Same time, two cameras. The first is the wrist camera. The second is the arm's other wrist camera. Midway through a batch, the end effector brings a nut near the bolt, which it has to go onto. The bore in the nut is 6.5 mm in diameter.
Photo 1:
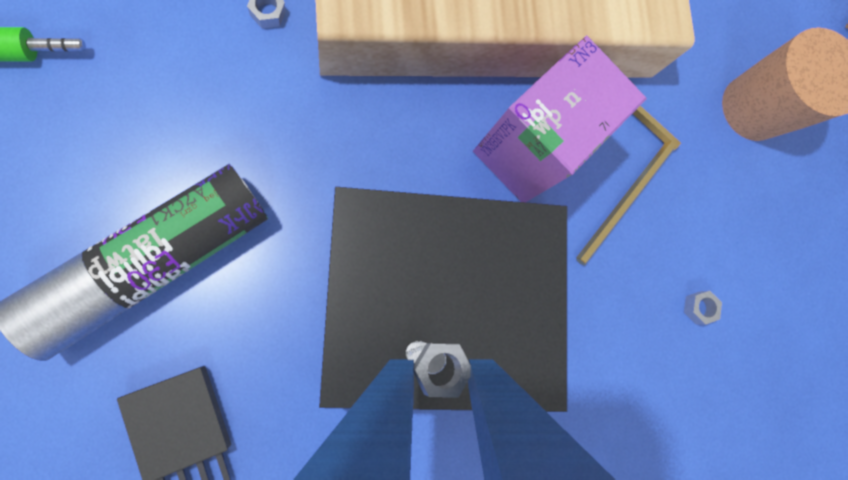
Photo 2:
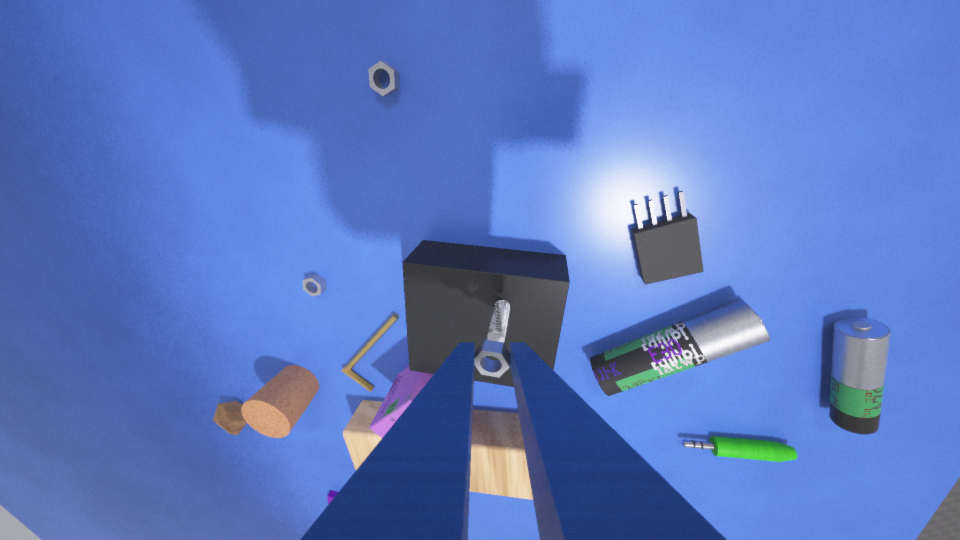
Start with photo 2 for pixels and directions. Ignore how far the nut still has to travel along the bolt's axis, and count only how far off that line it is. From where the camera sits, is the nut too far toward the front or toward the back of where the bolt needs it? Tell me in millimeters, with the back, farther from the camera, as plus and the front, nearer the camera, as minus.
-1 mm
